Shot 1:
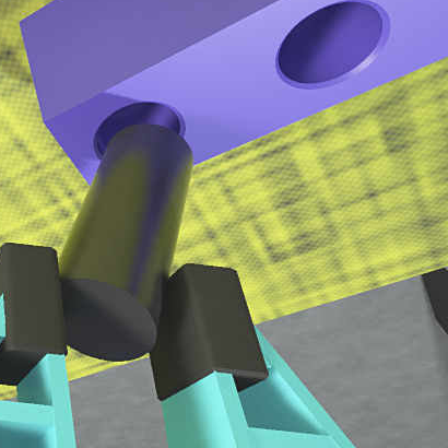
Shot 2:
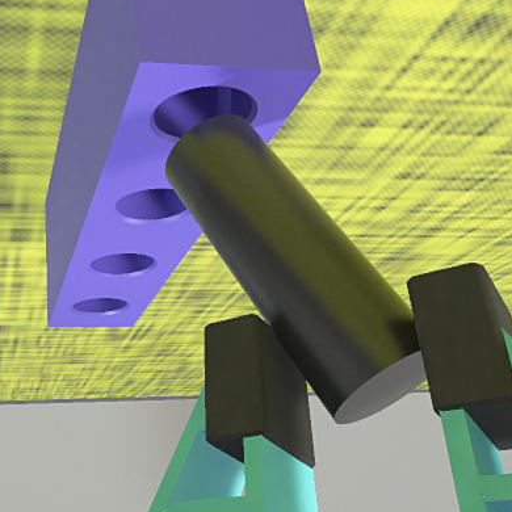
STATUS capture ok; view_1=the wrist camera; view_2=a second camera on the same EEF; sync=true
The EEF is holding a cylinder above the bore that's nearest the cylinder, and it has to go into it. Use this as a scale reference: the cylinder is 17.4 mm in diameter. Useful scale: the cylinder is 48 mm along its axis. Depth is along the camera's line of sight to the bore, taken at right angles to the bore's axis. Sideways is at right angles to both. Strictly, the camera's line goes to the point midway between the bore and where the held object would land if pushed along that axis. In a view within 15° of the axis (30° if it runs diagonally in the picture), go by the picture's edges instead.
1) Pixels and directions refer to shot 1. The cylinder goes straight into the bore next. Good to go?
No. Tilt the cylinder's back end 20° right and 17° away from the camera, pivoting on its tip. Then push it straight in.
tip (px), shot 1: (148, 159)
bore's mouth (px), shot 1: (138, 137)
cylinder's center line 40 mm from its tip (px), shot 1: (107, 285)
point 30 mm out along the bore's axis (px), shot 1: (182, 237)
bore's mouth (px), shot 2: (203, 117)
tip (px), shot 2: (208, 153)
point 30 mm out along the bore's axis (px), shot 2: (225, 274)
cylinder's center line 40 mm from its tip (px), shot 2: (351, 336)
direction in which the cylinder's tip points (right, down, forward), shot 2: [-0.40, -0.67, 0.62]
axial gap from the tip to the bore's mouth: 7.6 mm
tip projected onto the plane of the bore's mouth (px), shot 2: (203, 117)
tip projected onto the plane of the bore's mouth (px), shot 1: (138, 137)
